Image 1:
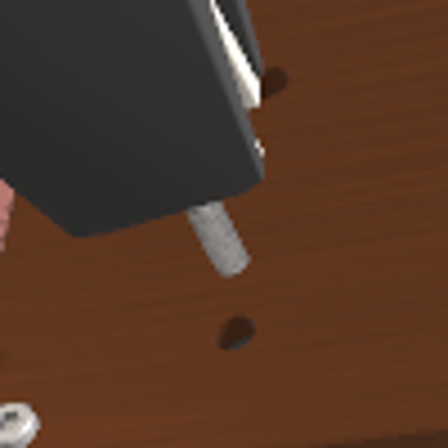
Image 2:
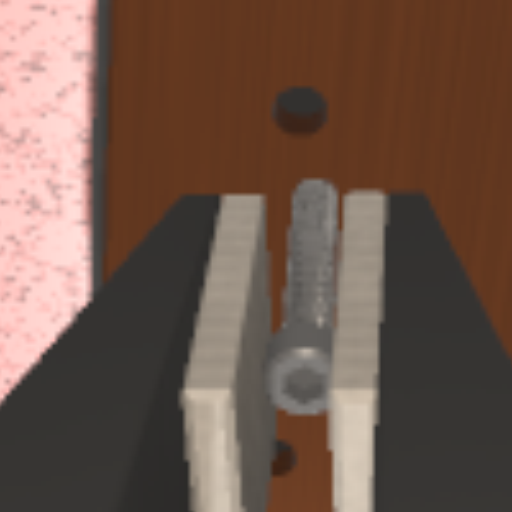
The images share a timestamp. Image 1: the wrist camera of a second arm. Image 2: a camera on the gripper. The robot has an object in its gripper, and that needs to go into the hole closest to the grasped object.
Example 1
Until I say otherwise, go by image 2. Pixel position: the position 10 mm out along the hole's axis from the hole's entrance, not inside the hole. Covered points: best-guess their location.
[294, 185]
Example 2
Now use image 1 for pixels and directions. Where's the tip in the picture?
[232, 263]
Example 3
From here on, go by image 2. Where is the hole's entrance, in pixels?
[300, 111]
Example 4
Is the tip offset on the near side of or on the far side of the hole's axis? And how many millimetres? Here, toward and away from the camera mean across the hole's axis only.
far side, 2 mm
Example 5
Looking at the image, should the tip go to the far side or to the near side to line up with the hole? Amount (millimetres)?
near side, 2 mm
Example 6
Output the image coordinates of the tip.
[315, 196]
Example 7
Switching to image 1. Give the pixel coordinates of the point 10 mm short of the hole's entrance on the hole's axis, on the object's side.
[194, 259]
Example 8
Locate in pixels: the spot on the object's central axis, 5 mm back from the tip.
[212, 225]
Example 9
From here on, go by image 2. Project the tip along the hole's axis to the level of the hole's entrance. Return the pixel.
[318, 142]
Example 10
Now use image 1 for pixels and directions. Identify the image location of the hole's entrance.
[234, 333]
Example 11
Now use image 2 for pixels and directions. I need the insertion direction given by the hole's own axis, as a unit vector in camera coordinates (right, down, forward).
[-0.03, -0.41, 0.91]
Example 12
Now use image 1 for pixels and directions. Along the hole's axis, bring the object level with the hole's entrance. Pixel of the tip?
[260, 316]
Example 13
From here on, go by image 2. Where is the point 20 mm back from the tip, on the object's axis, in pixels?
[304, 379]
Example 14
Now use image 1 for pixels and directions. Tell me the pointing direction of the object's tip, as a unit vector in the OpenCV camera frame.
[0.35, 0.54, 0.76]
